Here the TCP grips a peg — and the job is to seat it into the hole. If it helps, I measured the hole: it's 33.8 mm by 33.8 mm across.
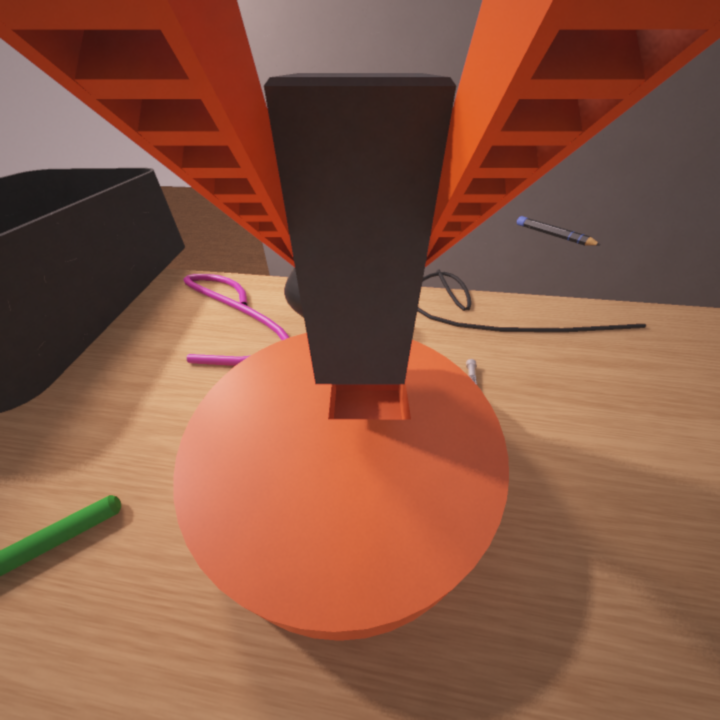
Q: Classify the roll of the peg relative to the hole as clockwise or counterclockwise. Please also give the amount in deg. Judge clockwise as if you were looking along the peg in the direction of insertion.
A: 0.0 degrees
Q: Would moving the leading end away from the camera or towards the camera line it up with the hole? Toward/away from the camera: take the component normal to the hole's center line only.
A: Towards
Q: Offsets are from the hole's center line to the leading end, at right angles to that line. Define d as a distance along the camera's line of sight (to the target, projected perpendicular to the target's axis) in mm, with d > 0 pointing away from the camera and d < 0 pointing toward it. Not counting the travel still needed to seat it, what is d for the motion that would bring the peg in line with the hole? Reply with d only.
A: -3.1
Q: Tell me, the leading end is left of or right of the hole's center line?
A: Left
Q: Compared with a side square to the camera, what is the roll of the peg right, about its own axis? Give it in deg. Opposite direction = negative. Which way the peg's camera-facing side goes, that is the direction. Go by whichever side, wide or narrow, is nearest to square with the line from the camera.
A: 0.0
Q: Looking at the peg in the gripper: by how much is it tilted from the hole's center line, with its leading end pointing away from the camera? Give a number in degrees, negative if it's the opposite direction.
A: 2.8
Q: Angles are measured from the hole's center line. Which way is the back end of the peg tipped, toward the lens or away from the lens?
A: Toward the lens
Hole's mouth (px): (368, 388)
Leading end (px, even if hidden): (359, 355)
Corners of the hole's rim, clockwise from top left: (333, 362), (402, 362), (411, 419), (328, 419)
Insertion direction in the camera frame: [0.00, 0.73, 0.68]
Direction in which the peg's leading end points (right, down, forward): [0.00, 0.70, 0.71]
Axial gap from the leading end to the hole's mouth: 17.1 mm
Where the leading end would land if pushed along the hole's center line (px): (360, 382)
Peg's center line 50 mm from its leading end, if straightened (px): (359, 230)
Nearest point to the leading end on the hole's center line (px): (369, 360)
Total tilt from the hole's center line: 2.8 degrees
